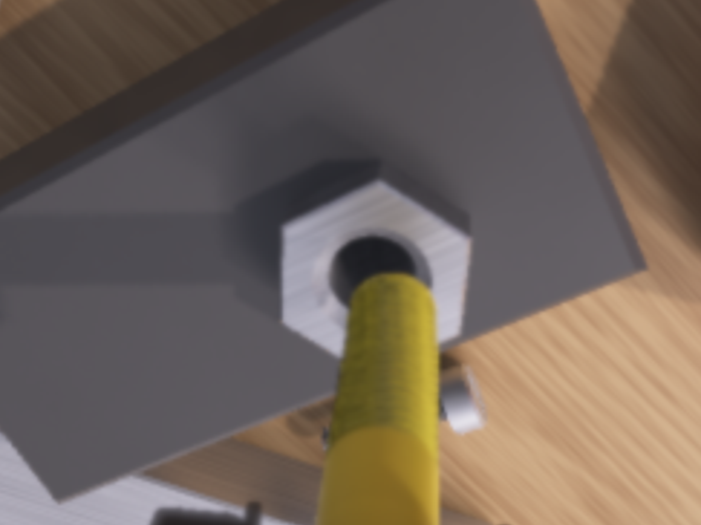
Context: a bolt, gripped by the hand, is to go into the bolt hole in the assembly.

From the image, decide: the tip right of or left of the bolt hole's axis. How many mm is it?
right, 2.7 mm
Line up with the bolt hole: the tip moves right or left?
left
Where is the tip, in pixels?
(392, 311)
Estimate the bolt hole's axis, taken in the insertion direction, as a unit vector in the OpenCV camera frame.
[0.14, -0.51, 0.85]
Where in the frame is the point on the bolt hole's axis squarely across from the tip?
(366, 322)
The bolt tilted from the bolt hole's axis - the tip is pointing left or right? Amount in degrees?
0 degrees
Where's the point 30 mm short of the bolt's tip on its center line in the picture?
(380, 472)
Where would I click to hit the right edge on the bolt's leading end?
(436, 315)
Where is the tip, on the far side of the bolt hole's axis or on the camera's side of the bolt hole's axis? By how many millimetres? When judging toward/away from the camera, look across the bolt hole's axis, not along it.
camera's side, 1.6 mm
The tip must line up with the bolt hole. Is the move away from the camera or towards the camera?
away
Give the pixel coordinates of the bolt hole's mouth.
(371, 283)
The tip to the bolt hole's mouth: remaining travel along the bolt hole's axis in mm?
10.0 mm
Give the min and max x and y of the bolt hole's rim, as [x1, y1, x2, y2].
[326, 241, 417, 323]
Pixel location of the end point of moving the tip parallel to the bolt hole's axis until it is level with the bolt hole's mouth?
(395, 273)
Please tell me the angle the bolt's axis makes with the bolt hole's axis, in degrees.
0 degrees
